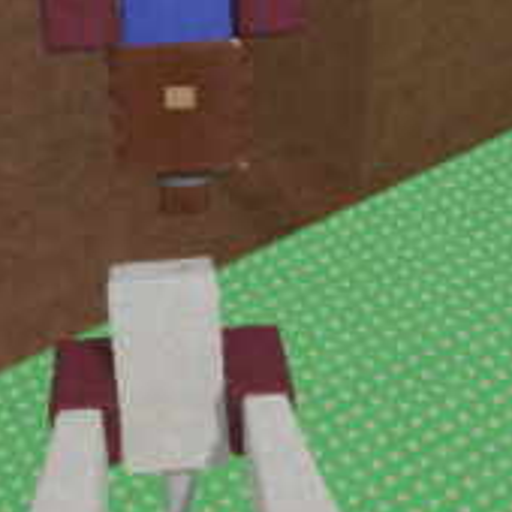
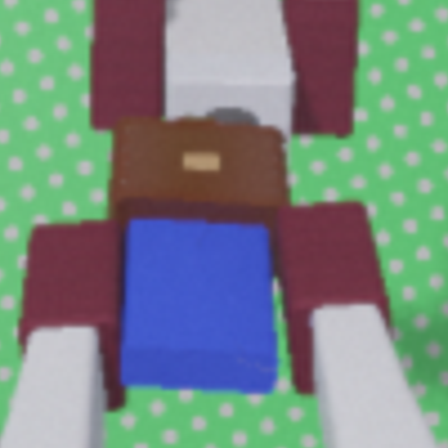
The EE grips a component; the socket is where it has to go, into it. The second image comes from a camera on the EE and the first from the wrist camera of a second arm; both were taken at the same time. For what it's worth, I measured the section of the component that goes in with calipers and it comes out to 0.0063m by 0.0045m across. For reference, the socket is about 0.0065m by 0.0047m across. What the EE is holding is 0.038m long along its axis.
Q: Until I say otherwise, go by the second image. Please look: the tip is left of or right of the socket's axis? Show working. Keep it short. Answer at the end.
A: Tip at [196, 134], socket at [229, 128]
Gap along the axis ≈ 7.2 mm
Pushed straight in, it lands at [194, 102]
Its miss has a component of 32.5 px left
Scale that way ≈ 9.82 px/mm
Offset = 32.5 / 9.82 = 3.3 mm
Answer: Left

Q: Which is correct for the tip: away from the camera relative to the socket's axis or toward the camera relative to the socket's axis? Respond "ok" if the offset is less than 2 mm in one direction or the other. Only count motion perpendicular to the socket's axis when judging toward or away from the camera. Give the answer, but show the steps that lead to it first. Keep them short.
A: The second image: tip at [196, 134], socket at [229, 128]
The first image: tip at [187, 212], socket at [160, 269]
Let g be the gap along the axis, d the offset away from the second image's camera, and s the offset to the right in the second image
s ≈ -3.3 mm
In the second image it looks 0.3 mm out along the axis: 0.46 g + 0.89 d + 0.02 s = 0.3
In the first image it looks 6.4 mm out along the axis: 0.98 g + 0.21 d - 0.02 s = 6.4
Solving: g = 7.2 mm, d = -3.3 mm
Answer: Toward

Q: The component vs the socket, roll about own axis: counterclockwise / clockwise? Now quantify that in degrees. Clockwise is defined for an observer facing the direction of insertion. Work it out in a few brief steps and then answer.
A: Across its tip, its midline runs from [164, 132] to [228, 136]
Matched to the socket, that would run from [164, 134] to [228, 135]
So it's rolled about 3° clockwise
Answer: Clockwise, 3°

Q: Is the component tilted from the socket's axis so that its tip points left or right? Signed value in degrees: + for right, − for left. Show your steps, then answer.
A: Tip at [196, 134]
30 mm back along its center line: [198, 313]
If it were straight, that would be at [207, 305]
The difference has a component of 9.7 px left
At about 12.27 px/mm, that's 9.7 / 12.27 = 0.8 mm
Its tail end leans asin(0.8 / 30) = 2° that way, so its tip points right
Answer: +2

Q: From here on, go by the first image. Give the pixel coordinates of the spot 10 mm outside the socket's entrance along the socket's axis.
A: [153, 187]

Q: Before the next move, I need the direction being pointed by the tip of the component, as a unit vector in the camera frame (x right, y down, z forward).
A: [0.06, 0.97, 0.24]

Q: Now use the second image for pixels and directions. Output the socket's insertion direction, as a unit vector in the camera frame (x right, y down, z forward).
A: [-0.04, -0.51, 0.86]

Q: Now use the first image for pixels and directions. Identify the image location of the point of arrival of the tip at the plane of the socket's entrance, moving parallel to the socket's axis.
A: [191, 272]

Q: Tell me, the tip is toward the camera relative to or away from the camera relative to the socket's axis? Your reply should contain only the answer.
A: Toward

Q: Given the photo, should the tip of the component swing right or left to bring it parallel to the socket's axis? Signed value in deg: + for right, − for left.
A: +1
